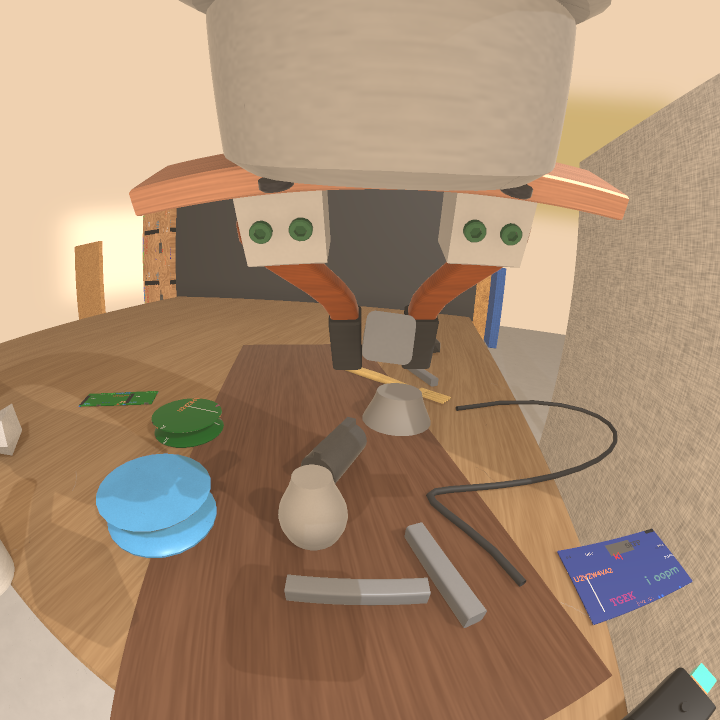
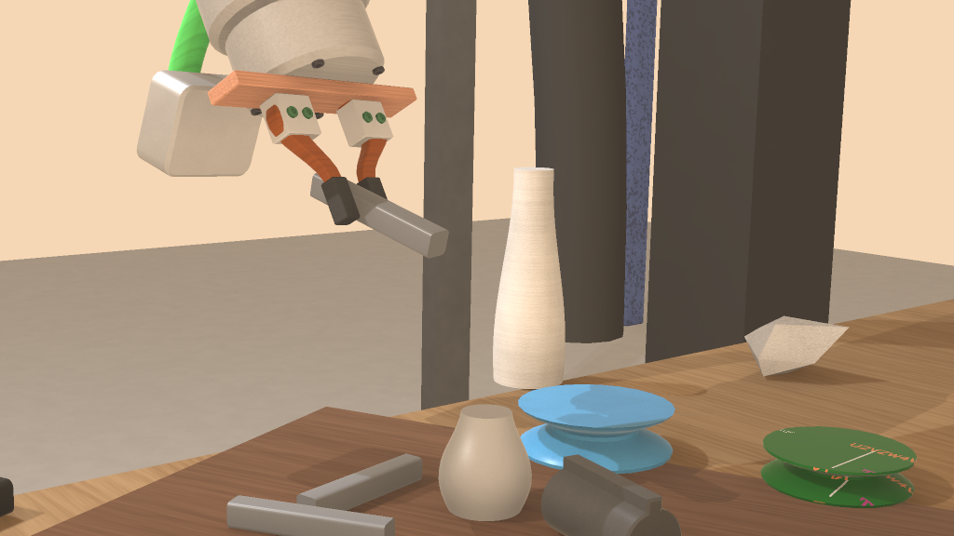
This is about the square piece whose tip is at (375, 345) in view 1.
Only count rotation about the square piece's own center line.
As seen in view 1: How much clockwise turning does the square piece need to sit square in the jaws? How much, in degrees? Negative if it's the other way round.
-8.2

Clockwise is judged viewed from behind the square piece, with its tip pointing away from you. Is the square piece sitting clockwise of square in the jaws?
yes

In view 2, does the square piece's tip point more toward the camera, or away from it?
toward

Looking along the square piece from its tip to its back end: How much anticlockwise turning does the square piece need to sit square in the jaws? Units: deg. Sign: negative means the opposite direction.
-8.2
